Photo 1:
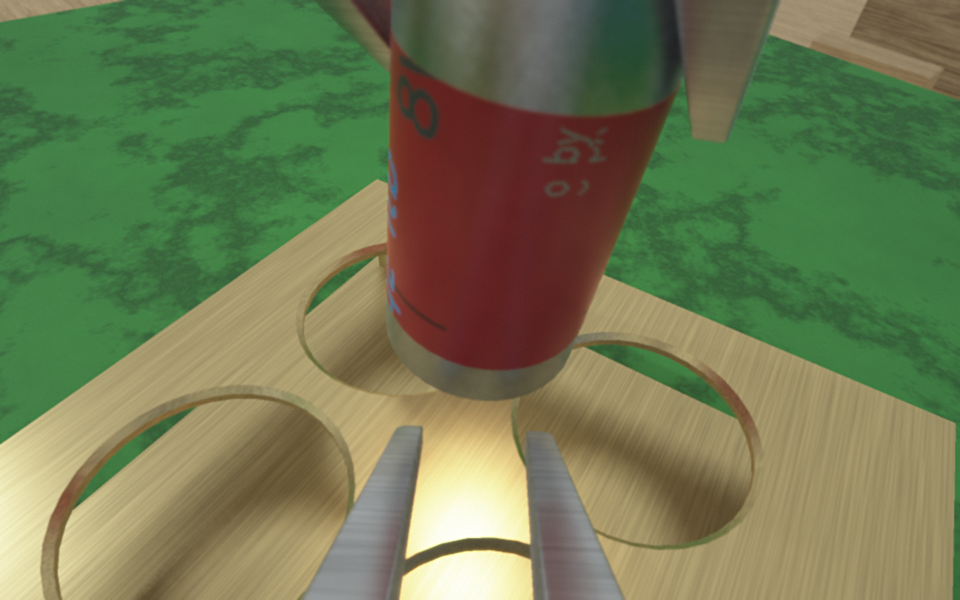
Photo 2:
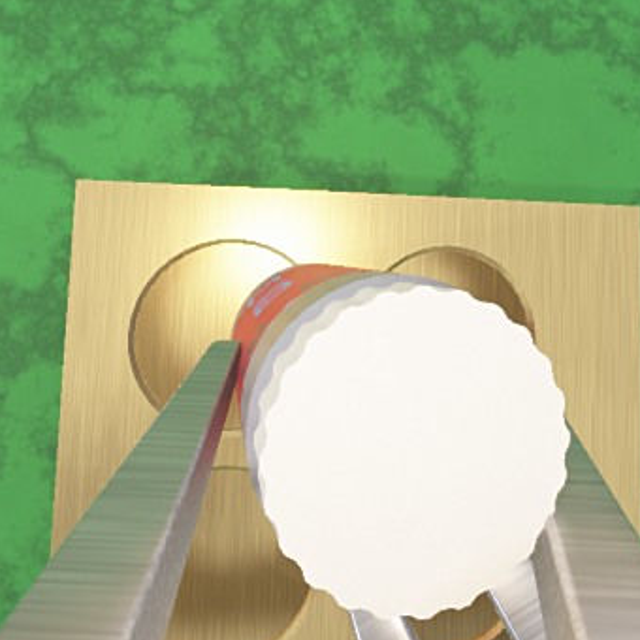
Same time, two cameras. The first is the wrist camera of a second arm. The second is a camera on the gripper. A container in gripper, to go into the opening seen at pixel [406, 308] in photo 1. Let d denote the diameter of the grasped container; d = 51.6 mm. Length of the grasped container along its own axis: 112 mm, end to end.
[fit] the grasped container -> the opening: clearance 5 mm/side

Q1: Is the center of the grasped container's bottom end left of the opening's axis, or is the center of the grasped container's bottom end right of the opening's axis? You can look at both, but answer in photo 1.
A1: Right
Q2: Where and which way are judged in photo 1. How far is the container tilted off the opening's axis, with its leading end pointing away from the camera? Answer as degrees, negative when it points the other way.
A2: 3
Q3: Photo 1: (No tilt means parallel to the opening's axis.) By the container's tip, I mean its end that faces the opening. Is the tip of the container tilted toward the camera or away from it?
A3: away
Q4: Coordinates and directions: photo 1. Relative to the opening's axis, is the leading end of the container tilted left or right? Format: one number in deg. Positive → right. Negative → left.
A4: -4
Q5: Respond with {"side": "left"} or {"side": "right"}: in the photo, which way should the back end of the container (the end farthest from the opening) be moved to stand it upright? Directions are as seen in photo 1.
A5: {"side": "left"}
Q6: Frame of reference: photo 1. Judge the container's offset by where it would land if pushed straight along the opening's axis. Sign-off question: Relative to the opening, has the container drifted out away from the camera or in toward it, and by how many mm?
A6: In toward the camera, 15 mm
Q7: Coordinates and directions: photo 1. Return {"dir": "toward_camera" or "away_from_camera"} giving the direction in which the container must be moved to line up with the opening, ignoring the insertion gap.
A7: {"dir": "away_from_camera"}
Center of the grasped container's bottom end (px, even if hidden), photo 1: (480, 324)
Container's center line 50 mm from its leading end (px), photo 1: (510, 176)
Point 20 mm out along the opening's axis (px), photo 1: (404, 258)
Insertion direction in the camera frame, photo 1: [-0.06, 0.71, 0.70]
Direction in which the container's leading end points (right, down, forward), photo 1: [-0.13, 0.67, 0.73]
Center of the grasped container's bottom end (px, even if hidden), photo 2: (311, 342)
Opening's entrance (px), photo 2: (231, 336)
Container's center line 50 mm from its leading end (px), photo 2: (342, 372)
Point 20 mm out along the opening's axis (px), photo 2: (226, 345)
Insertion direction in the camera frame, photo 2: [-0.16, 0.07, 0.98]
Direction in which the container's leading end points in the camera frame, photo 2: [-0.25, 0.06, 0.97]
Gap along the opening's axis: 9 mm
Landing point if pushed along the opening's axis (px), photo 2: (310, 338)
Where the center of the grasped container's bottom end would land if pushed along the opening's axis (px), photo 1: (478, 346)
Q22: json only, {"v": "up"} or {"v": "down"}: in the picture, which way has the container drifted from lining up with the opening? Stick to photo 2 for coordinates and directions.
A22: {"v": "down"}
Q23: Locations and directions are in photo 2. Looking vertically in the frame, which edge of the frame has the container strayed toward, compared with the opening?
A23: The bottom edge
